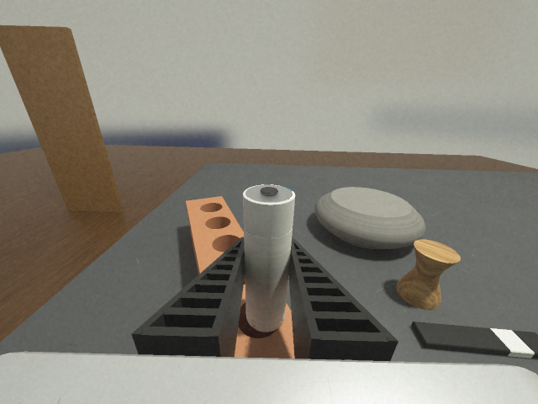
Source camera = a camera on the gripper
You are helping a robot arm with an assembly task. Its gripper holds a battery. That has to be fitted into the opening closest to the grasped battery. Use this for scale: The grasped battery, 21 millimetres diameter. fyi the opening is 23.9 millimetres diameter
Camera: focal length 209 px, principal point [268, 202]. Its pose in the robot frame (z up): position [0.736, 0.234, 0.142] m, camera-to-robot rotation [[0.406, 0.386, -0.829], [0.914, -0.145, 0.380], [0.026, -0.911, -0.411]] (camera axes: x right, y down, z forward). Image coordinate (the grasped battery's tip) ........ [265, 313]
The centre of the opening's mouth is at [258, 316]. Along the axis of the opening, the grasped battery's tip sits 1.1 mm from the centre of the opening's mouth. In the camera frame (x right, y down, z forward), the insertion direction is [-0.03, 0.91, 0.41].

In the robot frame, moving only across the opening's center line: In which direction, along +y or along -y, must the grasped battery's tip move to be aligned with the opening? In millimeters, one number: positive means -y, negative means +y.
3.6
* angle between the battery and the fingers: 89 degrees
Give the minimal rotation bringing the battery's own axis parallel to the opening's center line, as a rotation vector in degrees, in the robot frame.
[0, 0, 0]
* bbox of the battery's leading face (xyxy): [246, 297, 285, 332]
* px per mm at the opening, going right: 1.9
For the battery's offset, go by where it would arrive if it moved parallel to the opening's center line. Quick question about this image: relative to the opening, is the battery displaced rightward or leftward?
It's displaced rightward.
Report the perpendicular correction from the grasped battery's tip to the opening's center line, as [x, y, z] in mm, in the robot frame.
[-0.7, -3.6, 0.0]
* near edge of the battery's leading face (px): [265, 332]
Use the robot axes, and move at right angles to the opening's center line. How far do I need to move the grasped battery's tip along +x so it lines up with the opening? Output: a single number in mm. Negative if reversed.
-0.7
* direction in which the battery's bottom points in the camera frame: [-0.03, 0.91, 0.41]
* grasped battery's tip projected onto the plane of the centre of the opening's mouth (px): [265, 314]
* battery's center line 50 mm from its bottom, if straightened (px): [267, 235]
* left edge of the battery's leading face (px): [246, 313]
